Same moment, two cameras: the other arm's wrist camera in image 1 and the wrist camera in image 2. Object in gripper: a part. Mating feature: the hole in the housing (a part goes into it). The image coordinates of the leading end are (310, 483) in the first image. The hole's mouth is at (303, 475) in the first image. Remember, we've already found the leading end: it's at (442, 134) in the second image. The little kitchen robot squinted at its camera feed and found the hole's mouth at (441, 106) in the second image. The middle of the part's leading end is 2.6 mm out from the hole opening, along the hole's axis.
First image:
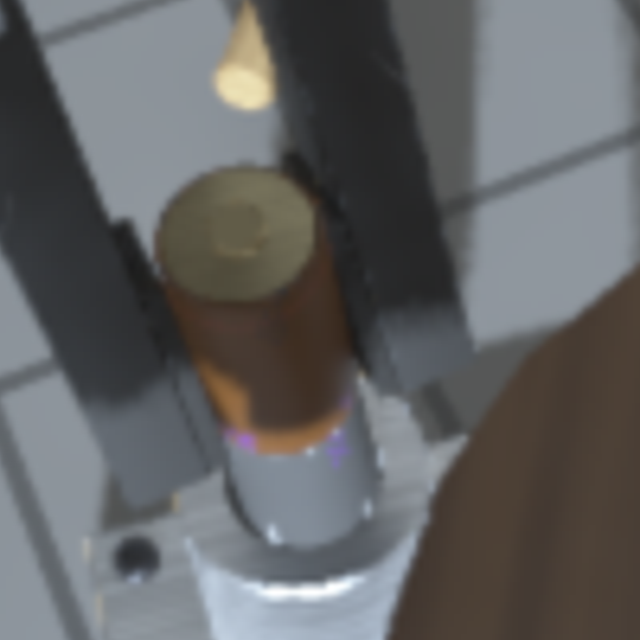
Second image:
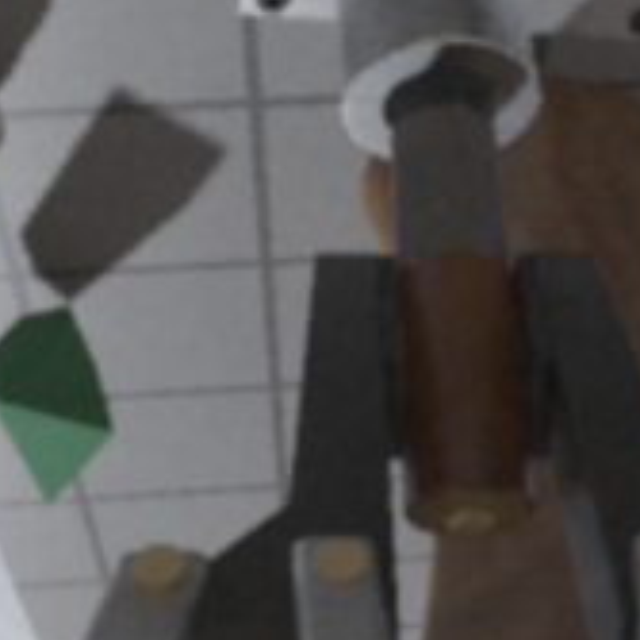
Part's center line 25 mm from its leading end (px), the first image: (277, 371)
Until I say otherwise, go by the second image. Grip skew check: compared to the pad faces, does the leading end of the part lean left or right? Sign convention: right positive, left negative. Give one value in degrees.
0.0
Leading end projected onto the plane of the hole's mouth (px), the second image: (440, 118)
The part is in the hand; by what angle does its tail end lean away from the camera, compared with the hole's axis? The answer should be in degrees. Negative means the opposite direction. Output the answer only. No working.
1.6
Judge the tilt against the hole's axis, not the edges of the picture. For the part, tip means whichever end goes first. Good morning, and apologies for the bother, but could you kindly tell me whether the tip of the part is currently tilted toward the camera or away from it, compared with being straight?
Toward
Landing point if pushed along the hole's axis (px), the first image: (312, 495)
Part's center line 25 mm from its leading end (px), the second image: (454, 303)
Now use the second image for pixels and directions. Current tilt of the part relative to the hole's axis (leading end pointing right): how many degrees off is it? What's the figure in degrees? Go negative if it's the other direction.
3.0
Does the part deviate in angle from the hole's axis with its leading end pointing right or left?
Right
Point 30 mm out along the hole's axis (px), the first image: (273, 324)
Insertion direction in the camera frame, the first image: [0.00, 0.59, 0.81]
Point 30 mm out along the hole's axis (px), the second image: (469, 305)
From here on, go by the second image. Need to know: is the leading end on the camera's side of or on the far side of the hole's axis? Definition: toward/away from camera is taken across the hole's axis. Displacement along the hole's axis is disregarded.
Far side
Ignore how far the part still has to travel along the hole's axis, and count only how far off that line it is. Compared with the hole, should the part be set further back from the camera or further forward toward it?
Further forward
